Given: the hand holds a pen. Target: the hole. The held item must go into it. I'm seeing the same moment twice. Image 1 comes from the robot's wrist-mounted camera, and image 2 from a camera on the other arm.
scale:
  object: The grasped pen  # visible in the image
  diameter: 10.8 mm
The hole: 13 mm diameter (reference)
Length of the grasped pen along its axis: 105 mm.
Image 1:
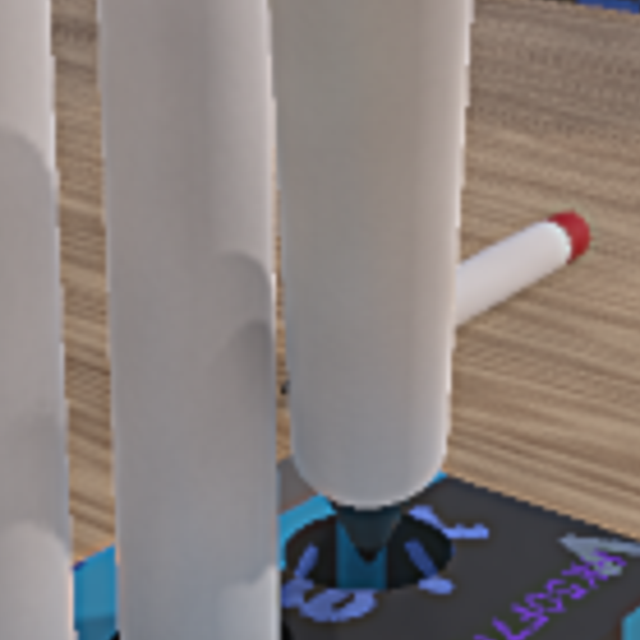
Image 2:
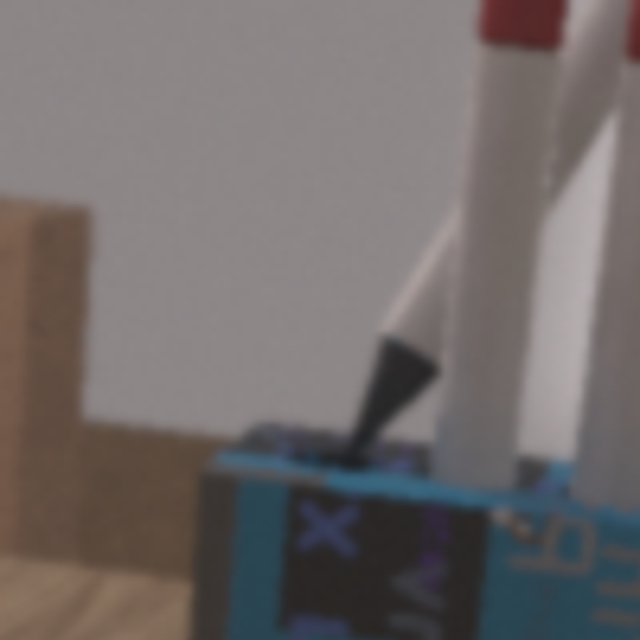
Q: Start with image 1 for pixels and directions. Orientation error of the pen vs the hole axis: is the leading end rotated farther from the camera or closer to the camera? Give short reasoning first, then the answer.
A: If it were straight, the pen would be seen about 62° from end-on
It's seen about 30° from end-on
Its tail end leans 62 - 30 = 32° closer to the camera, so its leading end points farther from the camera
Answer: farther
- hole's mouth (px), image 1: [368, 549]
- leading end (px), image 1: [368, 557]
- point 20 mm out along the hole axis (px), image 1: [368, 299]
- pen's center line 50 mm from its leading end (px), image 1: [370, 90]
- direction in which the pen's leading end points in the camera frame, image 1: [-0.05, 0.70, 0.71]
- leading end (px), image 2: [348, 457]
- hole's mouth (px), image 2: [334, 461]
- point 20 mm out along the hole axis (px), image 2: [348, 305]
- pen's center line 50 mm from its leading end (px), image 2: [550, 137]
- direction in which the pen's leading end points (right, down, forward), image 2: [-0.52, 0.85, -0.08]
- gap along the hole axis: 0.4 mm
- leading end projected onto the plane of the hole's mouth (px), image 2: [348, 460]
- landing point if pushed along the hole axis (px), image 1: [368, 562]
